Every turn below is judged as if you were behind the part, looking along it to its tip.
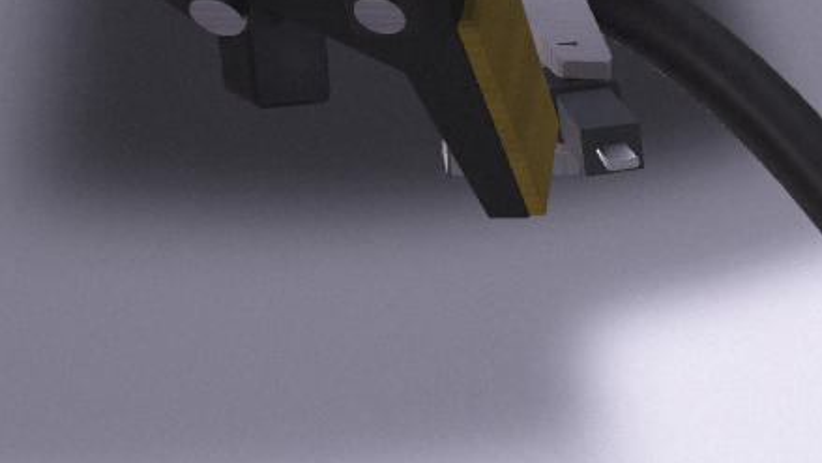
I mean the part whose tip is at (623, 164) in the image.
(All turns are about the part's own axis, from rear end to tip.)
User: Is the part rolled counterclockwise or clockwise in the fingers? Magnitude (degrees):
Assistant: clockwise, 9°
